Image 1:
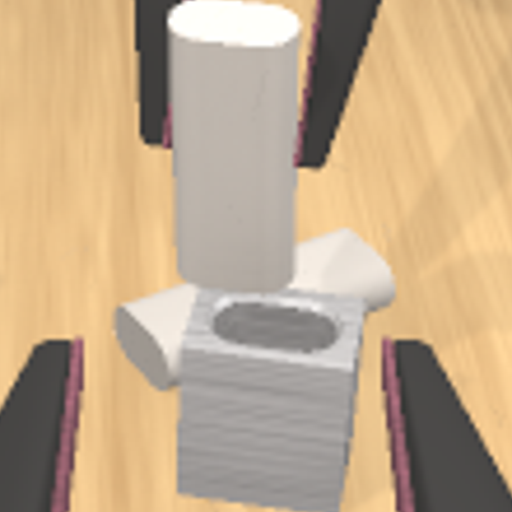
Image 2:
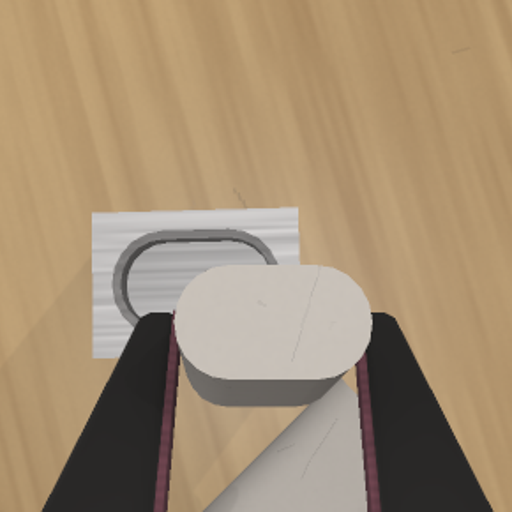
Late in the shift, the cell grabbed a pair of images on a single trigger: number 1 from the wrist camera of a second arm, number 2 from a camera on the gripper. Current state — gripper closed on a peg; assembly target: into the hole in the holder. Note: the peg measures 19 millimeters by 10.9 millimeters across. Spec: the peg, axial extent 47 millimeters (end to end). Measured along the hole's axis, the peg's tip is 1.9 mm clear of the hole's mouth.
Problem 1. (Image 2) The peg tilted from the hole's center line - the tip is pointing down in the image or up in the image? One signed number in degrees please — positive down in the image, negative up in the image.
6
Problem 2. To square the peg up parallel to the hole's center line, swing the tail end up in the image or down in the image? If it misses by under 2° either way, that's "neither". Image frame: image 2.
Down
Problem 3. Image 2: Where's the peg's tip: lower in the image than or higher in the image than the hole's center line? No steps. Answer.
Lower
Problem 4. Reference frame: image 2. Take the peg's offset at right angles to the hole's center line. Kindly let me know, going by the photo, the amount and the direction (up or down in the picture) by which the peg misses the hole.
Down, 10 mm
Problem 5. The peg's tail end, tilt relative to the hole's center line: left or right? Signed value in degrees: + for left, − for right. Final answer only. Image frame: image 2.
-1
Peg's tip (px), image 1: [235, 268]
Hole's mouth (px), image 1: [275, 322]
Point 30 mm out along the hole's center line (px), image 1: [285, 160]
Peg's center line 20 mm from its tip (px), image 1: [235, 170]
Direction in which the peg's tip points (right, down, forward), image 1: [0.01, 0.83, 0.56]
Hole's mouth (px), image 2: [196, 282]
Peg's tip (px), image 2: [261, 361]
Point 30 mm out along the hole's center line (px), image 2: [184, 274]
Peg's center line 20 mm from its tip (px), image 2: [265, 347]
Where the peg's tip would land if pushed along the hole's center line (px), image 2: [261, 361]
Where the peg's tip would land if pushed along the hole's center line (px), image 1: [235, 277]
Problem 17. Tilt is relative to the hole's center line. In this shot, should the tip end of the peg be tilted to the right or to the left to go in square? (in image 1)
It should be tilted to the left.
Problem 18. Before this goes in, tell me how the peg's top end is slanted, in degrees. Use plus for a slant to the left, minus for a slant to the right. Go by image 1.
+2°
